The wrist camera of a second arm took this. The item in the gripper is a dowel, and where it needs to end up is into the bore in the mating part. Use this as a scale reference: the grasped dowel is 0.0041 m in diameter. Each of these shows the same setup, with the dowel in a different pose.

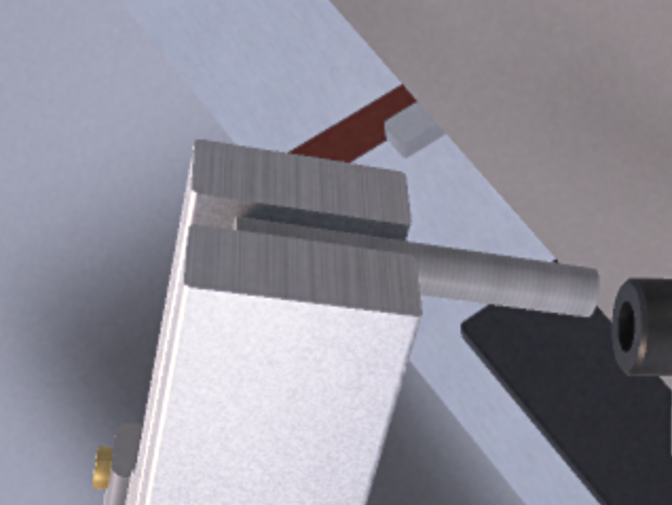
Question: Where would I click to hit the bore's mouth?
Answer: [626, 326]

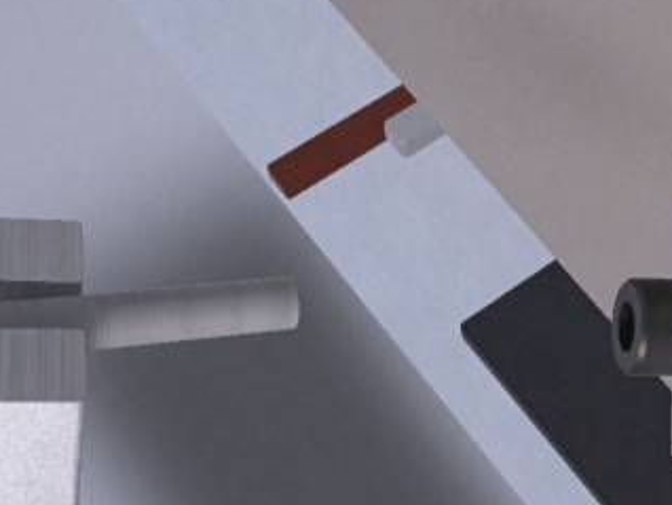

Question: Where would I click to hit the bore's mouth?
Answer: [626, 326]

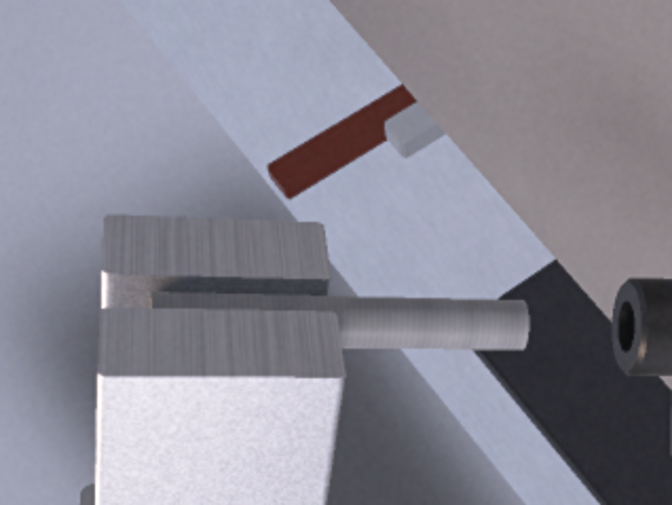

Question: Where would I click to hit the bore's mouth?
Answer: [626, 326]

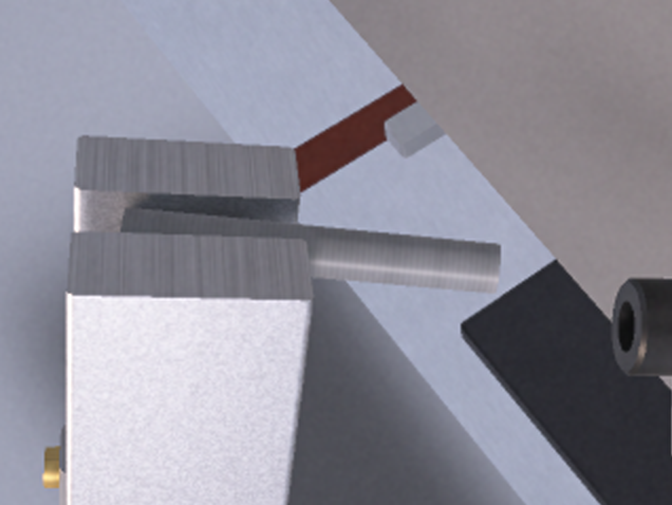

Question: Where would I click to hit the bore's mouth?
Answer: [626, 326]

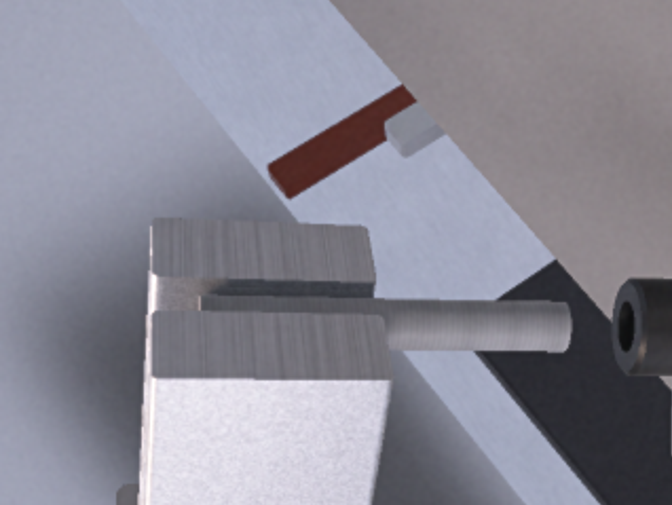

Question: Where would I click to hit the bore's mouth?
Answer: [626, 326]

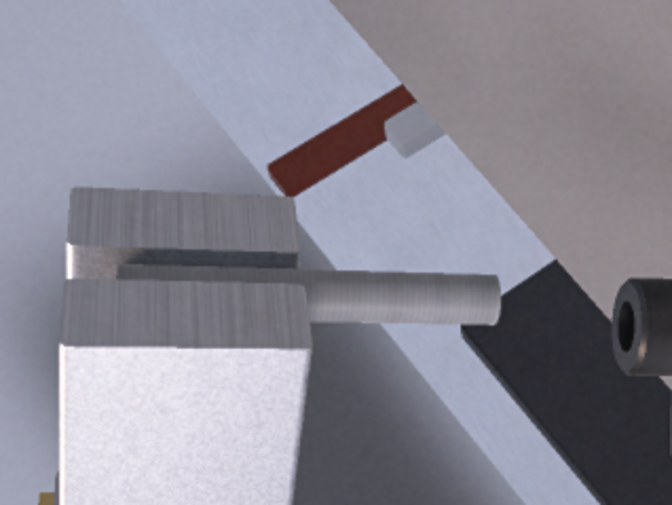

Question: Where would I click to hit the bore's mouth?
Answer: [626, 326]

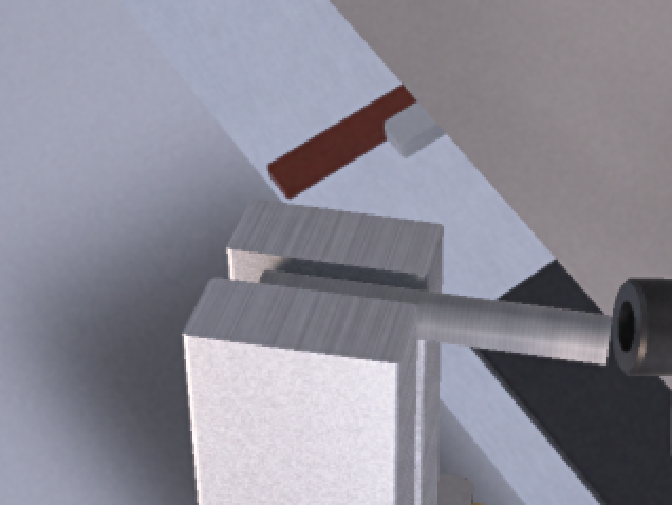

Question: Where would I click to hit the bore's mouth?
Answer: [626, 326]
